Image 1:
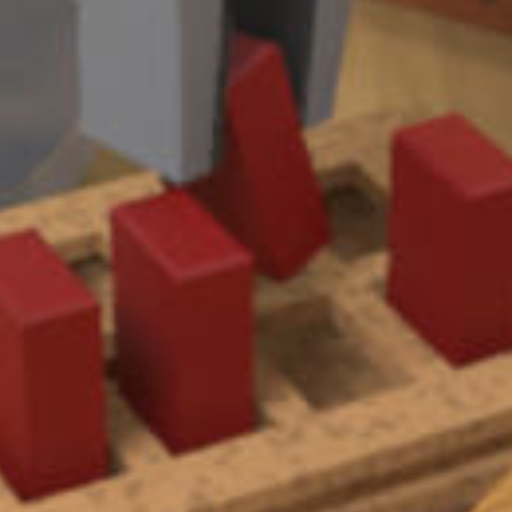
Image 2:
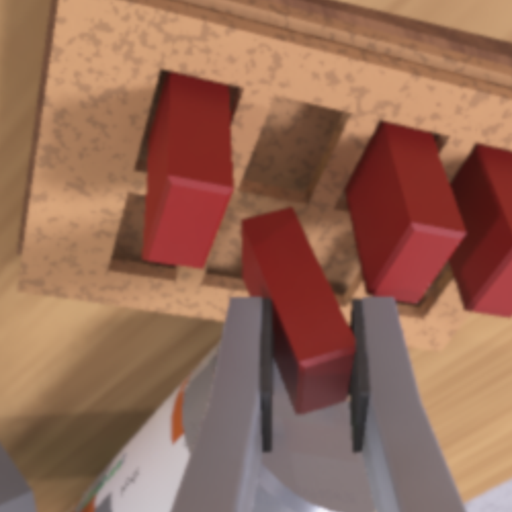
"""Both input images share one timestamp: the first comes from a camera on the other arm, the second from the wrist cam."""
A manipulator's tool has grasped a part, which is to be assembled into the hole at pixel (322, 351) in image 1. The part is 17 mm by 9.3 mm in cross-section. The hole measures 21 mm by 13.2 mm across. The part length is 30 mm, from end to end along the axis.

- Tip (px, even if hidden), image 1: (258, 246)
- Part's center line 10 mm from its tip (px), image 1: (238, 182)
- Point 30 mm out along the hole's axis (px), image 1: (326, 128)
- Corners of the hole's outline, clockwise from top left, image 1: (231, 322), (328, 293), (417, 382), (316, 414)
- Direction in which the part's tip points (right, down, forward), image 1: [0.23, 0.72, 0.66]
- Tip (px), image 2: (265, 241)
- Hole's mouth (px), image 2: (292, 153)
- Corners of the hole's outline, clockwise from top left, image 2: (274, 94), (352, 112), (307, 204), (237, 190)
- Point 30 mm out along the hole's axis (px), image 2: (311, 288)
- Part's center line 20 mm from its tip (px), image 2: (304, 332)
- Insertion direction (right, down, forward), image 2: [-0.09, -0.72, 0.69]
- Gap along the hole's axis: 5.6 mm
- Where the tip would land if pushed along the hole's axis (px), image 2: (263, 219)
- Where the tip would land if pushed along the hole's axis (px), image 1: (258, 285)
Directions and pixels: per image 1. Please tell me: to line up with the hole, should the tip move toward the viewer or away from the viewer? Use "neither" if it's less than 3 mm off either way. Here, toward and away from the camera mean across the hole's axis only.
Toward
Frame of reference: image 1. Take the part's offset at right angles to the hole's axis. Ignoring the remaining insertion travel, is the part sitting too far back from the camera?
Yes.
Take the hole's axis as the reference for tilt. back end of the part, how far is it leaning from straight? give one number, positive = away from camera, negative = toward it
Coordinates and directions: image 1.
-7°
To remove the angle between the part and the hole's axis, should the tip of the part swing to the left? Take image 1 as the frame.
Yes
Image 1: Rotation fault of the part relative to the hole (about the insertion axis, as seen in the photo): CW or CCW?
CCW
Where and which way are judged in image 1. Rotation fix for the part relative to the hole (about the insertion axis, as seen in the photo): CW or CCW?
CW
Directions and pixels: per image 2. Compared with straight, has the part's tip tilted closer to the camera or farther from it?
Closer to the camera.
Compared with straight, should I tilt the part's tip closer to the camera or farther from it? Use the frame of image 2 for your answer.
Farther from the camera.
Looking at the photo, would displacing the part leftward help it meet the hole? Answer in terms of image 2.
No
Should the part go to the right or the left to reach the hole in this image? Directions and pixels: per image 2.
The right
